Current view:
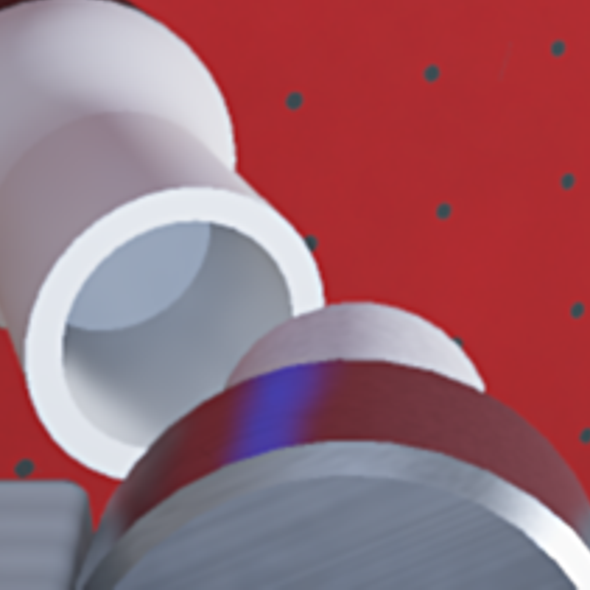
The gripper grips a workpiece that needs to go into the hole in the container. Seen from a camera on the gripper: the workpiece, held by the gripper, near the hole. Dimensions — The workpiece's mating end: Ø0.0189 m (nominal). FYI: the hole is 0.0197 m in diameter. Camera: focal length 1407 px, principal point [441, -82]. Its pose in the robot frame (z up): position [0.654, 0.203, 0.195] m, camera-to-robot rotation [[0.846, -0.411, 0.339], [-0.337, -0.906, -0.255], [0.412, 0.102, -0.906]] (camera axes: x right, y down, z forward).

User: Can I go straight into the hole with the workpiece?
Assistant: No. Tilt the workpiece's tail end 21 degrees right, pivoting on its leading end. Move the workpiece 3.1 mm left and 5.2 mm down in the image. Then slide it straight in.
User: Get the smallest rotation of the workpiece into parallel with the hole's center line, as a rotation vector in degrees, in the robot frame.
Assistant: [8, 20, 0]
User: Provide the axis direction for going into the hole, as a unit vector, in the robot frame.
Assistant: [0.00, 0.00, -1.00]
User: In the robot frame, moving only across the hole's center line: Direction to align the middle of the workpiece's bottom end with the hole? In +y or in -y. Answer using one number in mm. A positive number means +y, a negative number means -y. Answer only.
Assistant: -3.6
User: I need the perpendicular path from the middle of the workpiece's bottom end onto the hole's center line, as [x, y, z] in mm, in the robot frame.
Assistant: [-4.8, -3.6, 0.0]
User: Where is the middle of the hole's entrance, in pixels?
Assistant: [181, 335]
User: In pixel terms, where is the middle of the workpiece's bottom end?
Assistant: [353, 437]
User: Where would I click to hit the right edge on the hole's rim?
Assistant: [293, 316]
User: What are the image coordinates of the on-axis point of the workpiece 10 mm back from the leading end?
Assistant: [351, 521]
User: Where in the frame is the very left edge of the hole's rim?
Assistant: [60, 355]
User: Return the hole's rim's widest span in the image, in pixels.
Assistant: 248
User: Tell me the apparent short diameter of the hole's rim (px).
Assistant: 212
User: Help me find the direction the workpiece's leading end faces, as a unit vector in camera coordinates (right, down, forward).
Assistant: [-0.05, -0.10, 0.99]
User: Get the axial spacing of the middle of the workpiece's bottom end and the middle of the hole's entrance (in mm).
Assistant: 32.2
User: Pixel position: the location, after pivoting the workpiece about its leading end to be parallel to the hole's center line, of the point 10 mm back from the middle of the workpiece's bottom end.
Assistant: [416, 514]
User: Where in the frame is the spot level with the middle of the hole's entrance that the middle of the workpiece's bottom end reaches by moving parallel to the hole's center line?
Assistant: [216, 270]
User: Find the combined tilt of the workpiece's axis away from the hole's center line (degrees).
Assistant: 21
